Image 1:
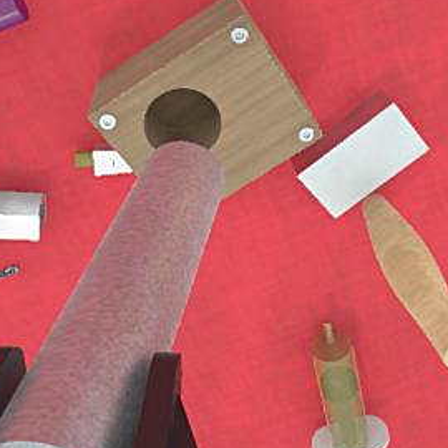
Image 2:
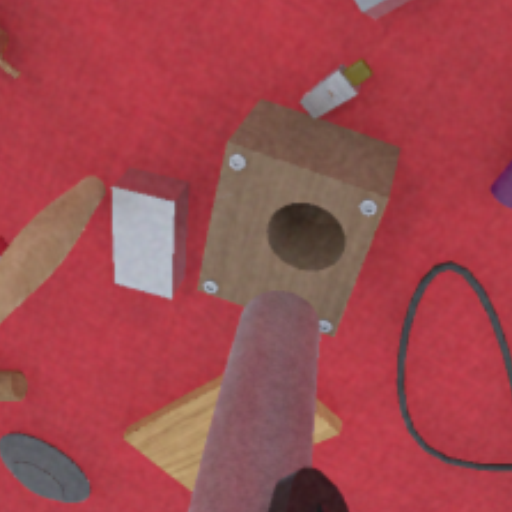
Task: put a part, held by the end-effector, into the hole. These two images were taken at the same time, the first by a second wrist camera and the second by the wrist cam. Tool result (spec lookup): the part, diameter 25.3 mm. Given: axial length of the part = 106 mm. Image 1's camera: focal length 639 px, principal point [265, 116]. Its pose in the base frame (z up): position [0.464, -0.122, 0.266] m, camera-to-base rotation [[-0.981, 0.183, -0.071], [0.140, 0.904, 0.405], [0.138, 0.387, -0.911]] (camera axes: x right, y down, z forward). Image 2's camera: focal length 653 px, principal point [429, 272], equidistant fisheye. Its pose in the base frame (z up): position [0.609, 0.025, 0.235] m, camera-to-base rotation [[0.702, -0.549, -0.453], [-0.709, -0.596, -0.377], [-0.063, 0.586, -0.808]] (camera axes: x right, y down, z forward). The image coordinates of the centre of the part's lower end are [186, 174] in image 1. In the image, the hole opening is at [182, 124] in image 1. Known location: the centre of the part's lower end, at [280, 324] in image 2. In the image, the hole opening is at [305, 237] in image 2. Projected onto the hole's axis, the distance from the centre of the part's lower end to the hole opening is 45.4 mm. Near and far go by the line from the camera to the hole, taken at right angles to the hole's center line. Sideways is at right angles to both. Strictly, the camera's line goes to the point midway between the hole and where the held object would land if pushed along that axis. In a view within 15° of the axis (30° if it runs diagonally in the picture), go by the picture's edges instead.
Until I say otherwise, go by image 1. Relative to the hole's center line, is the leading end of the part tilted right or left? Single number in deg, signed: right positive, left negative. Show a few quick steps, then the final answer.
Leading end at [186, 174]
50 mm back along its center line: [139, 279]
If it were straight, that would be at [191, 270]
The difference has a component of 52.7 px left
At about 4.17 px/mm, that's 52.7 / 4.17 = 12.6 mm
Its tail end leans asin(12.6 / 50) = 15° that way, so its leading end points right
=> +15

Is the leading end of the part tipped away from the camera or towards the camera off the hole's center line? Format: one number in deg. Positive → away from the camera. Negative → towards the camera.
-3

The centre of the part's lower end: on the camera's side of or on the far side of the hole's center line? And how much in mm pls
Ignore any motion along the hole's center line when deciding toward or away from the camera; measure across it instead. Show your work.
Image 1: leading end at [186, 174], hole at [182, 124]
Image 2: leading end at [280, 324], hole at [305, 237]
Let g be the gap along the axis, d the offset away from image 1's camera, and s the offset to the right in image 1
s ≈ 0.3 mm
In image 1 it looks 15.5 mm out along the axis: 0.4 g + 0.92 d = 15.5
In image 2 it looks 27.9 mm out along the axis: 0.58 g - 0.39 d + 0.71 s = 27.9
Solving: g = 45.7 mm, d = -3.0 mm
=> camera's side, 3.0 mm

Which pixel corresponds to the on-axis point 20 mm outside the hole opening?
[184, 147]

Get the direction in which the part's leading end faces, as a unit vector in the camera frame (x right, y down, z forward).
[0.12, -0.43, 0.89]

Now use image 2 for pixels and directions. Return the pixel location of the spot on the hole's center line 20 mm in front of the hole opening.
[293, 270]

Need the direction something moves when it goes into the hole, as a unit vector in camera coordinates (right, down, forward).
[0.06, -0.59, 0.81]

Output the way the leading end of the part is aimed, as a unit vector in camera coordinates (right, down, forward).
[-0.11, -0.42, 0.90]

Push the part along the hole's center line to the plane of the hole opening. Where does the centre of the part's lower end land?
[310, 243]

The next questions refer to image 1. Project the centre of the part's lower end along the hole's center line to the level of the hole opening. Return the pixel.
[183, 117]

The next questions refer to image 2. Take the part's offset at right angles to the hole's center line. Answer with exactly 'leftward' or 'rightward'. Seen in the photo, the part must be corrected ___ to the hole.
leftward

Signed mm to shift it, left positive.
2.4 mm
